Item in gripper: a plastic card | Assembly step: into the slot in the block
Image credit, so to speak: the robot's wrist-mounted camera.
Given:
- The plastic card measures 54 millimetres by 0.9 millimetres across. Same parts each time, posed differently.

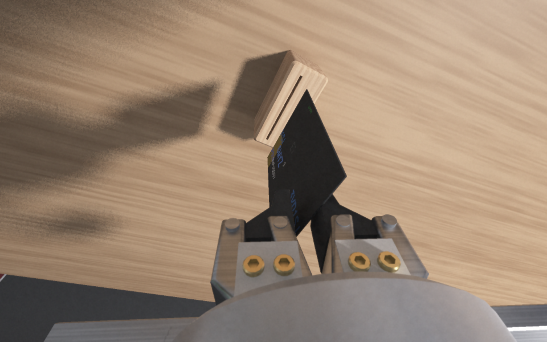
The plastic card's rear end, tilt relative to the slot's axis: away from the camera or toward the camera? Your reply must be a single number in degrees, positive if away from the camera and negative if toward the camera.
0
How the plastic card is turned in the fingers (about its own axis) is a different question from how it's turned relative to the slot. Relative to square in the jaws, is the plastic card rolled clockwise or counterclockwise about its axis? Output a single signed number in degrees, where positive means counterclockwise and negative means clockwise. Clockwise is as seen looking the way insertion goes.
-26
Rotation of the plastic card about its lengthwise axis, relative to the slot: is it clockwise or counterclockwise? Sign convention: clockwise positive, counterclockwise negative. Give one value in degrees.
0
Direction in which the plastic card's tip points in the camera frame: [-0.04, -0.59, 0.80]

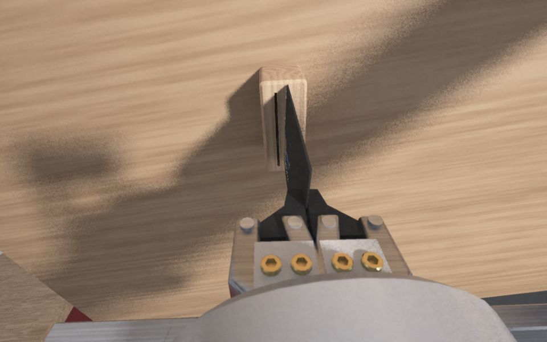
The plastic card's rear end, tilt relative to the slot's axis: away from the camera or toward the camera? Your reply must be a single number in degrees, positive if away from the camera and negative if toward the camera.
0
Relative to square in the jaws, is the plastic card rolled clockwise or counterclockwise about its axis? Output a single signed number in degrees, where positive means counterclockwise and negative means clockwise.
0
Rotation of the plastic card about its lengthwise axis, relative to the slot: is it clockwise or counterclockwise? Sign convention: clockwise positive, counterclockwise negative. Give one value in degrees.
3
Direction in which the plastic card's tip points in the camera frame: [-0.04, -0.59, 0.80]

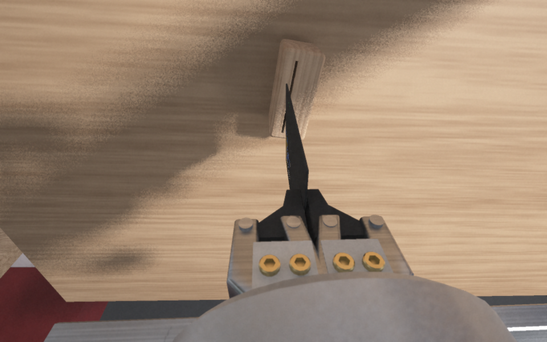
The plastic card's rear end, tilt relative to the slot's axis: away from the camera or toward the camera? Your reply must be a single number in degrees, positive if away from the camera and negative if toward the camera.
0
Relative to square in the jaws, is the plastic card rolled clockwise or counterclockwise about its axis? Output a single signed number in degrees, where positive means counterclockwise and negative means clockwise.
2
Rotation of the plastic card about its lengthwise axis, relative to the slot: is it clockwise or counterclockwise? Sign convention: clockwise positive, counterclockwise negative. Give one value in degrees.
-11
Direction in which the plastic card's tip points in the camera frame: [-0.04, -0.60, 0.80]

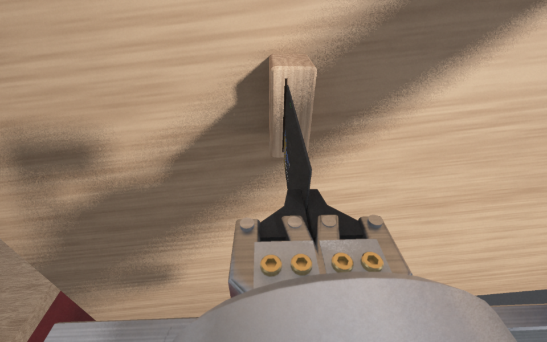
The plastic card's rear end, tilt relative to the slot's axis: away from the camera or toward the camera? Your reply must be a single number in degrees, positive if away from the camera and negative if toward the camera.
0
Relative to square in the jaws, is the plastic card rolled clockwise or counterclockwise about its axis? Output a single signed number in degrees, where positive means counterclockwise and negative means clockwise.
0
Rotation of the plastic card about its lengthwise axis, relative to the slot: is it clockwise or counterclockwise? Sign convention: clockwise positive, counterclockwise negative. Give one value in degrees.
0
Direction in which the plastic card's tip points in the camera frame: [-0.04, -0.59, 0.80]
